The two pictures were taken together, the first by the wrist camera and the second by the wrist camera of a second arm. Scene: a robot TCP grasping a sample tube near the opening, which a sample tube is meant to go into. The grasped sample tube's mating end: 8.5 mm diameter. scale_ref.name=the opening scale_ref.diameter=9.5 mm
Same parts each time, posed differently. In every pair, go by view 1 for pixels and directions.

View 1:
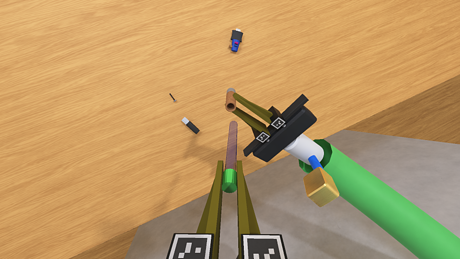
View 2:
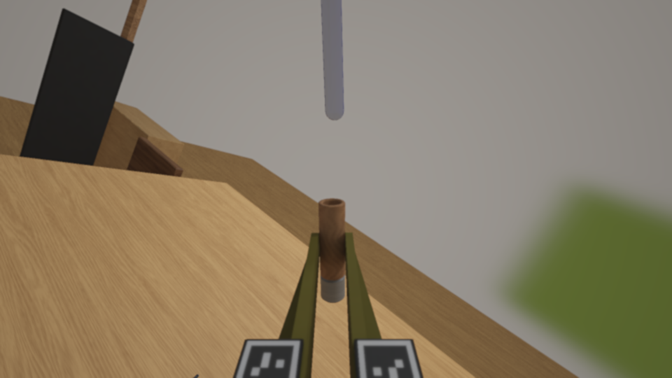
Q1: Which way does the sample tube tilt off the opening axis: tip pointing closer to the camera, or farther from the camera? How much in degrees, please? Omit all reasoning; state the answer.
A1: 0 degrees
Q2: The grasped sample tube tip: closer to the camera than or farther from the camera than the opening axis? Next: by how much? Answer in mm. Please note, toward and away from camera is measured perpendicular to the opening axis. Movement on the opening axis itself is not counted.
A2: 0 mm
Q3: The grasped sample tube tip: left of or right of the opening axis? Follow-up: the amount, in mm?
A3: right, 4 mm
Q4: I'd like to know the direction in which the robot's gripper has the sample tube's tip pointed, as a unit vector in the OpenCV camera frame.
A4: [0.06, -0.53, 0.85]

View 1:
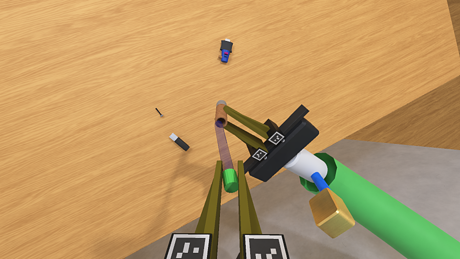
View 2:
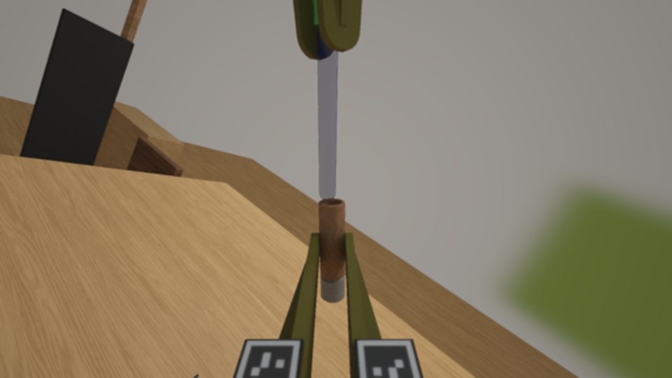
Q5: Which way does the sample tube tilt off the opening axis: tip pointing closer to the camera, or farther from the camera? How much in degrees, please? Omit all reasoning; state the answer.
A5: closer, 4 degrees
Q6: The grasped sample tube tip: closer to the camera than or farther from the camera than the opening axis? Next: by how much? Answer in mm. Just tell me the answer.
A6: farther, 1 mm
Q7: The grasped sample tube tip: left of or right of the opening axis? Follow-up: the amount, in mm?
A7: left, 3 mm
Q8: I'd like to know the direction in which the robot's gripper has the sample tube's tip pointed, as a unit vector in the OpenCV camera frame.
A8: [-0.15, -0.53, 0.84]

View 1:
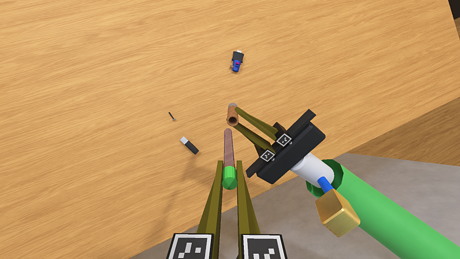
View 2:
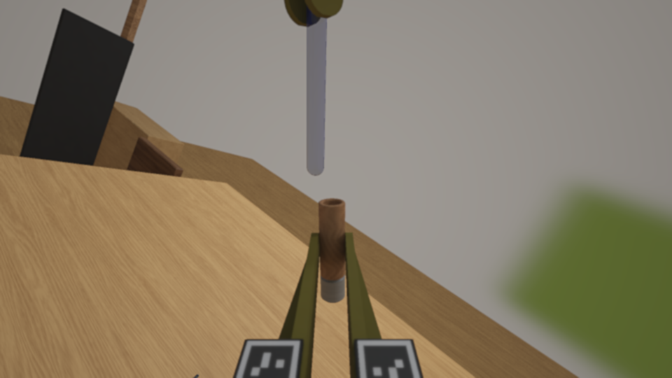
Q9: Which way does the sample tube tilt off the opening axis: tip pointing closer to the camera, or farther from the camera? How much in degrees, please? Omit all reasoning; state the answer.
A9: farther, 1 degree
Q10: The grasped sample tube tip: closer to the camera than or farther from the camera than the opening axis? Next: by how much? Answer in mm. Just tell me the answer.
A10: farther, 6 mm
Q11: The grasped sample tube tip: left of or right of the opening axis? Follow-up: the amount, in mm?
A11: left, 5 mm
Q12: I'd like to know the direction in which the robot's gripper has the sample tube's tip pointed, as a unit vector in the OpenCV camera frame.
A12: [-0.02, -0.40, 0.92]

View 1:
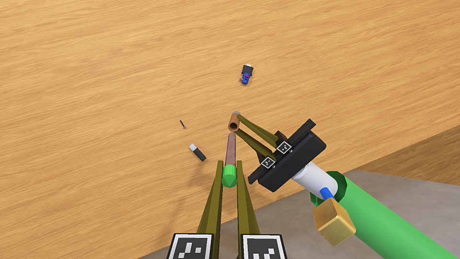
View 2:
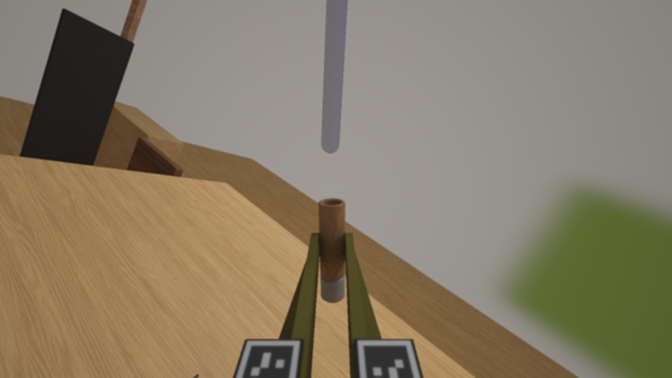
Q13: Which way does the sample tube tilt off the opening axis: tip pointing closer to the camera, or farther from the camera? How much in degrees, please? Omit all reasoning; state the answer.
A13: farther, 2 degrees
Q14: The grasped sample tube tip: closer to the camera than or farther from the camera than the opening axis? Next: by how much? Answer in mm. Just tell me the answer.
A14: farther, 1 mm
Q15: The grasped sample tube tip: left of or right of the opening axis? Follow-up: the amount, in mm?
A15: right, 1 mm
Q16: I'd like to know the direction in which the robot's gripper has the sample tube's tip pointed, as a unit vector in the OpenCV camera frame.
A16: [0.04, -0.32, 0.95]

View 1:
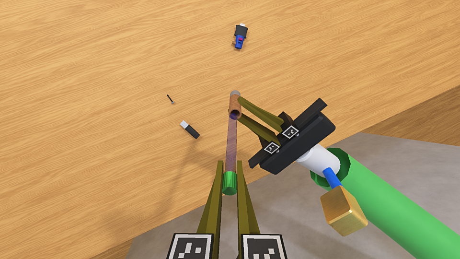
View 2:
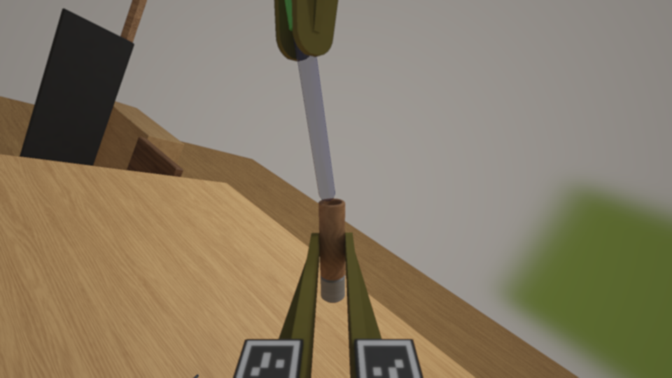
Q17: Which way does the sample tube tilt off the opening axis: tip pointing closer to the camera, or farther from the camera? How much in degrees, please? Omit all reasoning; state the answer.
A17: closer, 8 degrees
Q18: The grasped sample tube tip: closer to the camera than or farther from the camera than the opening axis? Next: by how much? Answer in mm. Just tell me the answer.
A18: farther, 1 mm
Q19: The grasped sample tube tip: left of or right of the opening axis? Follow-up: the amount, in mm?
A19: left, 2 mm
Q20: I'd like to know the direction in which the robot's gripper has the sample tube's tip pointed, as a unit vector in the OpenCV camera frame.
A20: [0.05, -0.64, 0.76]

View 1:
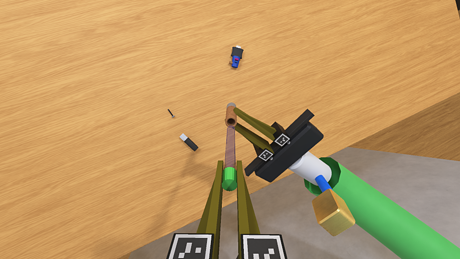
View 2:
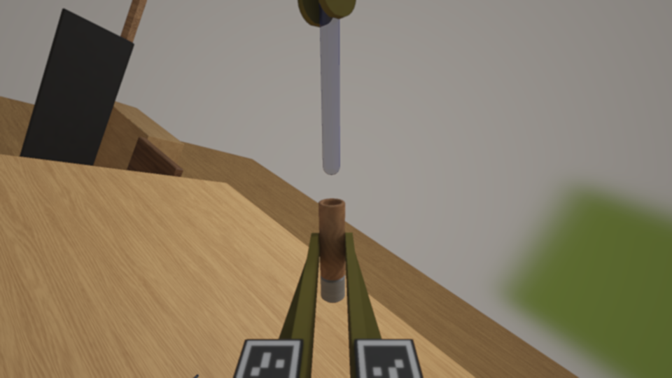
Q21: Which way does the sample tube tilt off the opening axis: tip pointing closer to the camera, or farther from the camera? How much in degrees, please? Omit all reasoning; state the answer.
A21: 0 degrees
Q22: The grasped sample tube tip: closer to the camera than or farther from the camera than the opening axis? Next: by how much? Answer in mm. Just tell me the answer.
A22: 0 mm
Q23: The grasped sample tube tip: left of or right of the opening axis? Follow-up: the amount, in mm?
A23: 0 mm
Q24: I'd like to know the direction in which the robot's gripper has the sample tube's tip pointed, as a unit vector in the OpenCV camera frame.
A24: [0.02, -0.45, 0.89]
